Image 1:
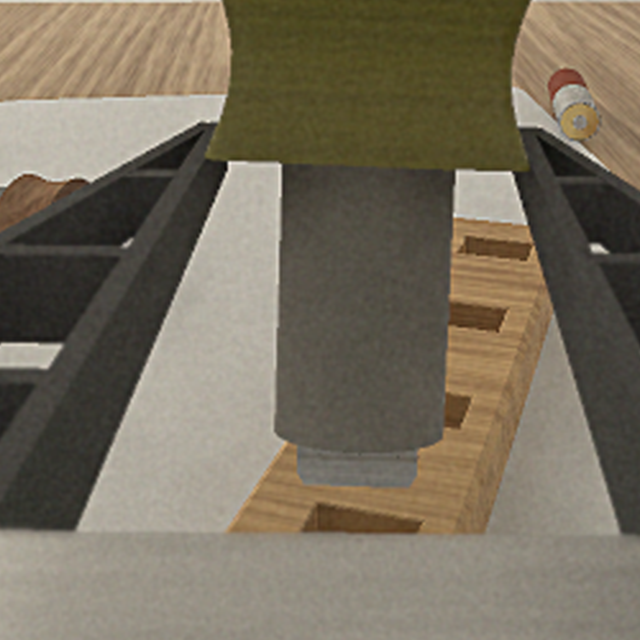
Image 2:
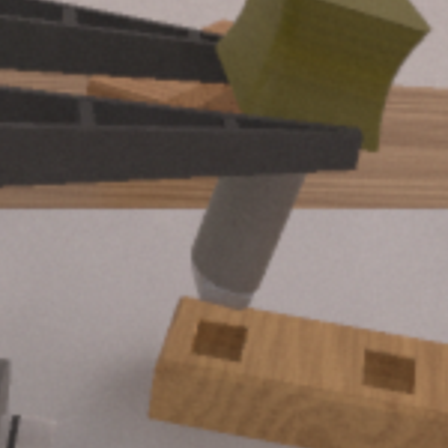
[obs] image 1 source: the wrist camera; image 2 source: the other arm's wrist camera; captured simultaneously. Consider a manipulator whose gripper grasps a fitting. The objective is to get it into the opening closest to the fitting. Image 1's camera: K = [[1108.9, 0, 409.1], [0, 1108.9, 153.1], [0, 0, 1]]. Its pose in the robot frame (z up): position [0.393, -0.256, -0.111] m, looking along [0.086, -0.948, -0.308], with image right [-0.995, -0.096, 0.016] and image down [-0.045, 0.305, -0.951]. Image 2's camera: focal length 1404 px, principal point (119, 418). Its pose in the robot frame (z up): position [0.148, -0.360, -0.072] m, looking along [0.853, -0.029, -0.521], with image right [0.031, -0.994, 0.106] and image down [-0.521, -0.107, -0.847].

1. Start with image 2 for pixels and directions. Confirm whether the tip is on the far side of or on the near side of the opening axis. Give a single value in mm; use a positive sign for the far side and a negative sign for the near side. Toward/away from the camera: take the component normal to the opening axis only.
-0.4
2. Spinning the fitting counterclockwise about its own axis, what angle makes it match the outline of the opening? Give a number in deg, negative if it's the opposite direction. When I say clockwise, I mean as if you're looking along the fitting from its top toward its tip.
-15
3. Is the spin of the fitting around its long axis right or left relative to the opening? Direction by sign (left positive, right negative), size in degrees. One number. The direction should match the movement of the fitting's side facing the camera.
-15
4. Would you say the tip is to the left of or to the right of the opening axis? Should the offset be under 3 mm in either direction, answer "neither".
neither
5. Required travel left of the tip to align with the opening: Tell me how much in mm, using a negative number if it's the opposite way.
-2.2
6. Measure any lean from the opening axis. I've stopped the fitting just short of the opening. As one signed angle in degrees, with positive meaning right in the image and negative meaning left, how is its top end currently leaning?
12°
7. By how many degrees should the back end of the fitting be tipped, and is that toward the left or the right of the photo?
12°, toward the left.
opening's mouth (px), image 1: (358, 534)
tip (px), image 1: (357, 472)
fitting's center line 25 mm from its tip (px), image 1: (364, 293)
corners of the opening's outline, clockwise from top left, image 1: (316, 502), (422, 521), (403, 568), (291, 547)
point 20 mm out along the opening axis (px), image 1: (358, 409)
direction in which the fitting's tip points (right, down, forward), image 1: [-0.04, 0.99, 0.11]
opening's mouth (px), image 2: (219, 339)
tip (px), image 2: (216, 289)
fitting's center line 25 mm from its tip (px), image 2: (259, 182)
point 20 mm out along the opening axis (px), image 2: (233, 254)
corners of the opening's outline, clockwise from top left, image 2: (199, 318), (248, 327), (239, 361), (188, 352)
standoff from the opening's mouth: 11.6 mm
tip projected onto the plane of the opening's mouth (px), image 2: (208, 338)
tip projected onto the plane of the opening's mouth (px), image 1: (357, 544)
